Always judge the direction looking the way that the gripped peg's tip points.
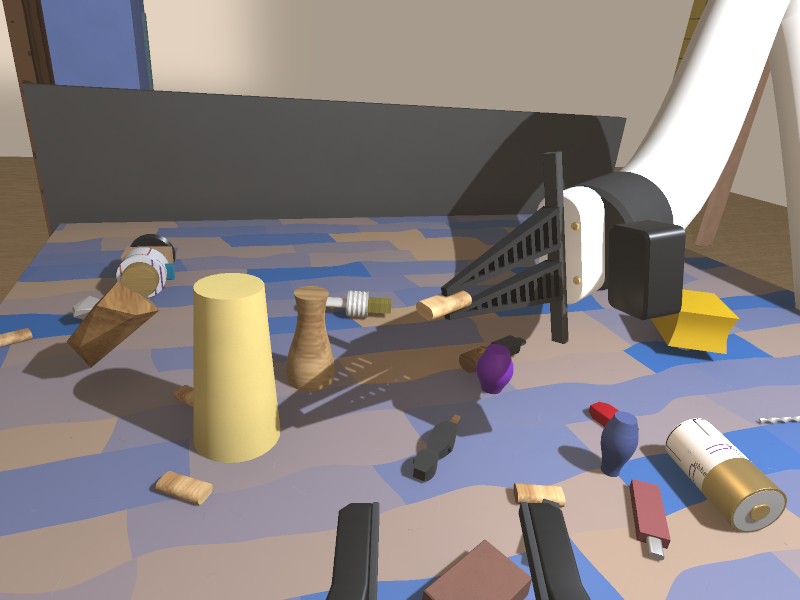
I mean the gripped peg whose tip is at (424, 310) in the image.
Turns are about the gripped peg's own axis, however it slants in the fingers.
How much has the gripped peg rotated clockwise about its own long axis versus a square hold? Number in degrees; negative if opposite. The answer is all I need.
-16
